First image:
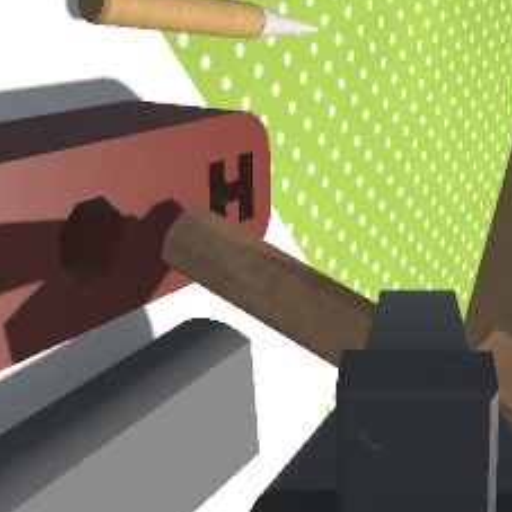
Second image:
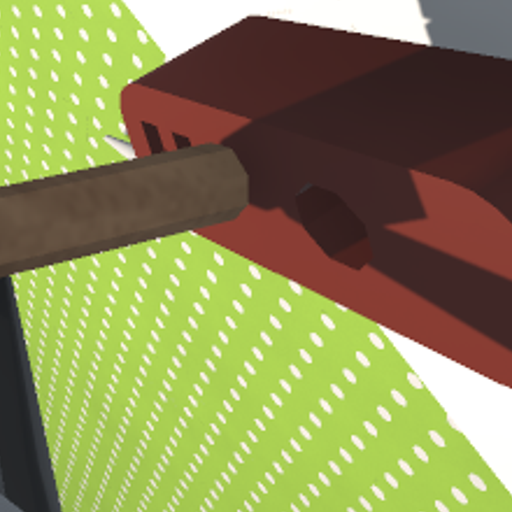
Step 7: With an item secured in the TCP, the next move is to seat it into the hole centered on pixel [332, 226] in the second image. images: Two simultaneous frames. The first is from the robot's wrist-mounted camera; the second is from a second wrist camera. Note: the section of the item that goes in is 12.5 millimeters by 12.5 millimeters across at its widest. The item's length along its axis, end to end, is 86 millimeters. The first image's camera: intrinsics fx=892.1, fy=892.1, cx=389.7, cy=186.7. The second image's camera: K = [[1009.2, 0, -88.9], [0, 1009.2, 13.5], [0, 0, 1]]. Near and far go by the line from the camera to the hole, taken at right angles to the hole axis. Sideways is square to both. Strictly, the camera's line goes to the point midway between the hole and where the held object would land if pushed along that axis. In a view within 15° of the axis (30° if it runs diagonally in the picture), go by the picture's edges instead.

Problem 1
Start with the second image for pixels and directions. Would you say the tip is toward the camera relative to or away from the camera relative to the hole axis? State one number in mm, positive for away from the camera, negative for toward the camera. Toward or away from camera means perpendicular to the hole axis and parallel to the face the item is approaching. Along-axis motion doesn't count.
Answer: +13.4

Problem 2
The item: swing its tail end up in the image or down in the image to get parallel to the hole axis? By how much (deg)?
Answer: down, 15°

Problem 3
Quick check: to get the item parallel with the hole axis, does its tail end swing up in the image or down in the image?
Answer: down

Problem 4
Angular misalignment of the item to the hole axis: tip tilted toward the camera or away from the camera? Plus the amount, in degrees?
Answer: away, 11°

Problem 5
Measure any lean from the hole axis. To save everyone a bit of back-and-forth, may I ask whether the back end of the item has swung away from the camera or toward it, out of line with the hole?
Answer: Toward
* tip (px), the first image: (185, 236)
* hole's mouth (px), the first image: (92, 239)
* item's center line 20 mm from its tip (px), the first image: (267, 283)
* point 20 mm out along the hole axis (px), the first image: (182, 257)
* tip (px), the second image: (222, 180)
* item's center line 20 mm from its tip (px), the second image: (125, 202)
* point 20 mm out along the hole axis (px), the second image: (236, 291)
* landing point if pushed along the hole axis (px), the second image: (238, 170)
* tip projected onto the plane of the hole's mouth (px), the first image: (170, 233)

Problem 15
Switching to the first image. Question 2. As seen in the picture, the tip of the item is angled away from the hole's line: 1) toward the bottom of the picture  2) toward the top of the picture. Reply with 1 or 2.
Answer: 2

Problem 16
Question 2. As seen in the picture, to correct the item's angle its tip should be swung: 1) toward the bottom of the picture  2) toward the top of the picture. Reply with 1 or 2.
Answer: 1

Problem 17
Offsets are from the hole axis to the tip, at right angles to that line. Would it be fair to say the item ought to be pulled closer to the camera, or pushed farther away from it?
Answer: pulled

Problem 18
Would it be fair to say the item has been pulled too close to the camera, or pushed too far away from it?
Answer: pushed
